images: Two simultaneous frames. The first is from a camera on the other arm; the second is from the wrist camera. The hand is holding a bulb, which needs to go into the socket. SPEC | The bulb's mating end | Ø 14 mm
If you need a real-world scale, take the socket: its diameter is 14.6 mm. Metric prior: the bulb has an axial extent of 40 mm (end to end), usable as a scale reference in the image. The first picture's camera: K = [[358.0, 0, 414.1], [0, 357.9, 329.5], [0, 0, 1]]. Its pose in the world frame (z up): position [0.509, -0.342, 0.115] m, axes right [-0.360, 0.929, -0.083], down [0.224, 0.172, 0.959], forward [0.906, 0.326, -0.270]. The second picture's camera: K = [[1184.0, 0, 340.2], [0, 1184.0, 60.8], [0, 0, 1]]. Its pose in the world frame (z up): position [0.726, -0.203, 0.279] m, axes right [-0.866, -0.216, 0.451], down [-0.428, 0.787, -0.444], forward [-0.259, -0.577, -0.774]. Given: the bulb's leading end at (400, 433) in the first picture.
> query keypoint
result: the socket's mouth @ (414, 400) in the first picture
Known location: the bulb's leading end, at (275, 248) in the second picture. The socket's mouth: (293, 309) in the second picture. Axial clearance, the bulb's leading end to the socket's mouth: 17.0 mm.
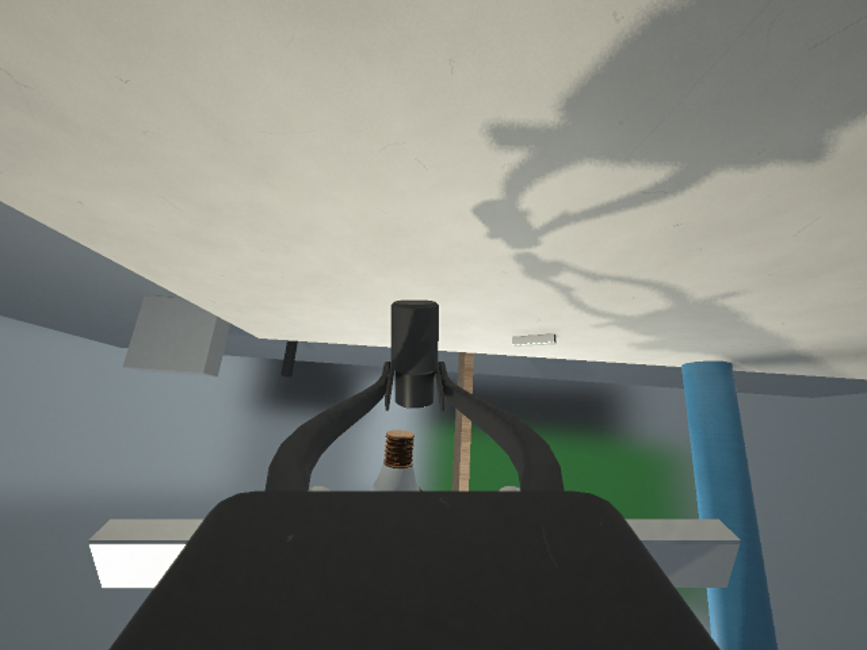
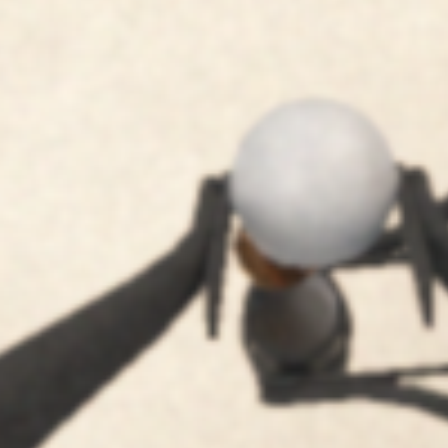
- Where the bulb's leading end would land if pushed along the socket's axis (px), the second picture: (279, 272)
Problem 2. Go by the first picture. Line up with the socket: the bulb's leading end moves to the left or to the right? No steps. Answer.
Right
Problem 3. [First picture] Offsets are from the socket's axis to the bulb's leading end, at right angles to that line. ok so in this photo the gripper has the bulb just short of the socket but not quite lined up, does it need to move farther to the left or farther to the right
farther to the right
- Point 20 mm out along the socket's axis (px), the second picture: (289, 284)
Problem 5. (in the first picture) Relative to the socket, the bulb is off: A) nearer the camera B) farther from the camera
B
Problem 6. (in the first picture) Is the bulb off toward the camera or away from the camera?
away from the camera
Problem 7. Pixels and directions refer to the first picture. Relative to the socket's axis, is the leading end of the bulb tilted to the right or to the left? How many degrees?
Right, 4.5°
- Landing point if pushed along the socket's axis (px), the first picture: (400, 399)
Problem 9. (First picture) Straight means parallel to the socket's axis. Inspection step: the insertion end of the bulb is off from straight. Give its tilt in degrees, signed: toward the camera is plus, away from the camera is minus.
-13.3°
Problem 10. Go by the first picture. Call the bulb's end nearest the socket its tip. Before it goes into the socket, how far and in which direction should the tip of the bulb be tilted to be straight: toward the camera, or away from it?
13.3° toward the camera
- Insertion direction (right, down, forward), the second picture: [-0.01, 0.39, 0.92]
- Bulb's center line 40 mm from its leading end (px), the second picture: (332, 148)
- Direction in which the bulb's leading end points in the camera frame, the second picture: [-0.23, 0.46, 0.86]
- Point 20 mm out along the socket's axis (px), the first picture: (414, 441)
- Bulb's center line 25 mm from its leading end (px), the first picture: (396, 487)
